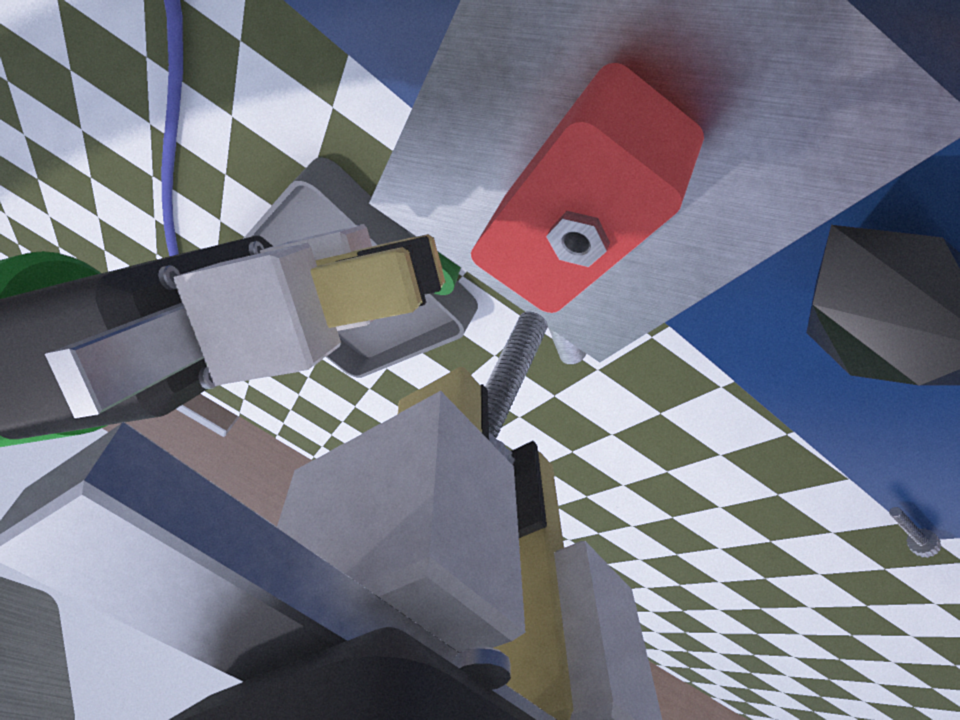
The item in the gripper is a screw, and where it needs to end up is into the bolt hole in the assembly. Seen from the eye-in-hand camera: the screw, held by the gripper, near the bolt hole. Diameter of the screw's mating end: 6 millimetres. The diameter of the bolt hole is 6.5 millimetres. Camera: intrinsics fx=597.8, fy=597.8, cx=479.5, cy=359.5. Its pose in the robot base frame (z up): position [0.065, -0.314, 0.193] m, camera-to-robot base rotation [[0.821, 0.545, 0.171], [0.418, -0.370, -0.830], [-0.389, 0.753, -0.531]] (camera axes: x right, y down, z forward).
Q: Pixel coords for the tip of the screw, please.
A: (533, 321)

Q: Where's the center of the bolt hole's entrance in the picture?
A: (576, 243)

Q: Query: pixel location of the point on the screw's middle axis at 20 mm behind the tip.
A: (494, 403)

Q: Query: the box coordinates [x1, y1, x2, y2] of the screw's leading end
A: [519, 310, 547, 331]

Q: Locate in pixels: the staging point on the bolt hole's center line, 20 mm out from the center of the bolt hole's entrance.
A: (548, 301)

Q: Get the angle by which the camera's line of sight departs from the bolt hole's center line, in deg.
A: 44°

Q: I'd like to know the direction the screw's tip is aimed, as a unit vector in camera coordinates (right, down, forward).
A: [0.39, -0.75, 0.53]

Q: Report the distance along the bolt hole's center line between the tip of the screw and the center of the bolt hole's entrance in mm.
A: 35.6 mm

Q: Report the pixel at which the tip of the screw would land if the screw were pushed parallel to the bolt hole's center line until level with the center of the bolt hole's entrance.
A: (587, 207)

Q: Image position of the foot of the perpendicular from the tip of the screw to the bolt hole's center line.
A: (524, 354)

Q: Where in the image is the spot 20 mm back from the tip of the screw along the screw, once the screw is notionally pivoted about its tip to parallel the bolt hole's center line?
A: (494, 403)

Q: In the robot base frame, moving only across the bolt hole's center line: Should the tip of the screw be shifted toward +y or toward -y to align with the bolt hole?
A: -y

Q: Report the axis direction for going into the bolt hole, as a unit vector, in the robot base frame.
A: [0.00, 0.00, -1.00]

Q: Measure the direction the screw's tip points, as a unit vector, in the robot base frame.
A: [0.00, 0.00, -1.00]

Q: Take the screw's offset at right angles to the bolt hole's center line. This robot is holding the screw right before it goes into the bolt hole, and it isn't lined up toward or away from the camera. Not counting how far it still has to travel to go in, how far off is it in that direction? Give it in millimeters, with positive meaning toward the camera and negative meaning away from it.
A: +11.5 mm

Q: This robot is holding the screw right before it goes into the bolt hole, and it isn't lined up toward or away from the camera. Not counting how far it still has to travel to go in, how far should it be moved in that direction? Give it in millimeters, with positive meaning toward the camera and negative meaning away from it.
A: -11.5 mm

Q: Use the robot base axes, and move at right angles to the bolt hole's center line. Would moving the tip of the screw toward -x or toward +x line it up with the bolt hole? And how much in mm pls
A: +x, 4.2 mm

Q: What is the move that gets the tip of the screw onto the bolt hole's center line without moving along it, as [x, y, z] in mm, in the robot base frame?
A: [4.2, -10.8, 0.0]

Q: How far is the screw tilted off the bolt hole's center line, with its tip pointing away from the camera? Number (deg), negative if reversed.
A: 0

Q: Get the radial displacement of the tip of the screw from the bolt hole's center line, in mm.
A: 11.6 mm
